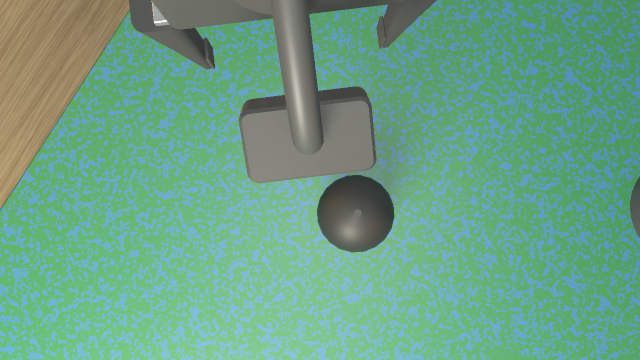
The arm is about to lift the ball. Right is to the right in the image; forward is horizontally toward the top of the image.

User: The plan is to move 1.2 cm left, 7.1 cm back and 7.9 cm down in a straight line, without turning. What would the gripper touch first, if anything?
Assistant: Nothing
